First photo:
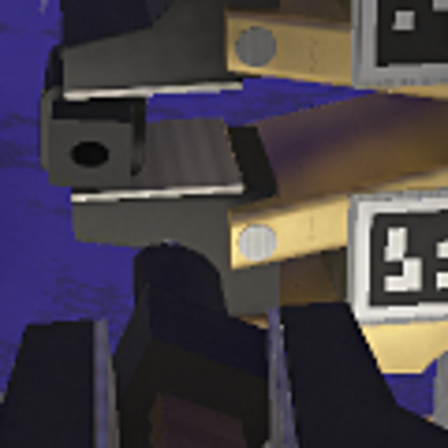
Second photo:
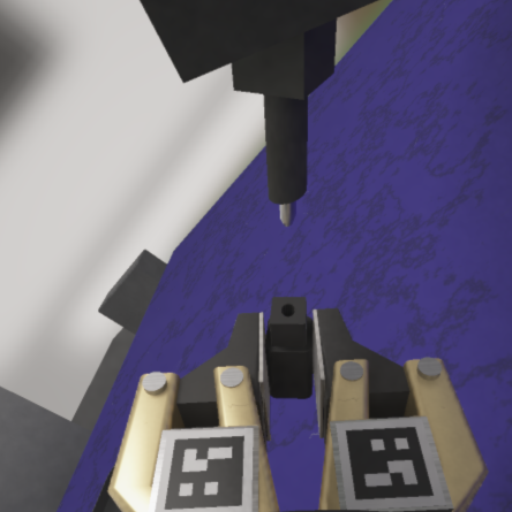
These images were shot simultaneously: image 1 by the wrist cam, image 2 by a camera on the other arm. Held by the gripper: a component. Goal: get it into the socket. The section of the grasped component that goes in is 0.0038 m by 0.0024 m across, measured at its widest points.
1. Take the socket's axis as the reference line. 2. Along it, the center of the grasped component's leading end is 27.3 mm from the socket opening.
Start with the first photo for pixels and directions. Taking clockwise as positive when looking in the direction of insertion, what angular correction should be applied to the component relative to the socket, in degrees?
-21°
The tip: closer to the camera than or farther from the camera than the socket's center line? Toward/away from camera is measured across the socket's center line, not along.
Closer
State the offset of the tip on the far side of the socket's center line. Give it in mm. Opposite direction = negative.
-1
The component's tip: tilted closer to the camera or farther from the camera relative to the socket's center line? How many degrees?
Farther, 1°
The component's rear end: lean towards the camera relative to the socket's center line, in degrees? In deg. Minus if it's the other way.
1
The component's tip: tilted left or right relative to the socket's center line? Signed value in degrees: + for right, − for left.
-2
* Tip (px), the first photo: (173, 248)
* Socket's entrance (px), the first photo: (90, 154)
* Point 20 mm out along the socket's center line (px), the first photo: (83, 227)
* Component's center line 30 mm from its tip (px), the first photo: (193, 405)
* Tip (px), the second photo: (288, 223)
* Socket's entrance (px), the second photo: (288, 309)
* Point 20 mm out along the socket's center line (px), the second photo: (284, 232)
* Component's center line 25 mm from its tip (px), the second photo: (285, 62)
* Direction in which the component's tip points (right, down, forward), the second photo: [0.02, 0.74, 0.68]
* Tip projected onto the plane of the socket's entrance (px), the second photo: (293, 337)
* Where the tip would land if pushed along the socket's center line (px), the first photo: (169, 146)
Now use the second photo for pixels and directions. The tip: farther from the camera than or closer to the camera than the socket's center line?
Closer
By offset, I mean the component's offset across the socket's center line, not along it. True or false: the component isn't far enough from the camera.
True
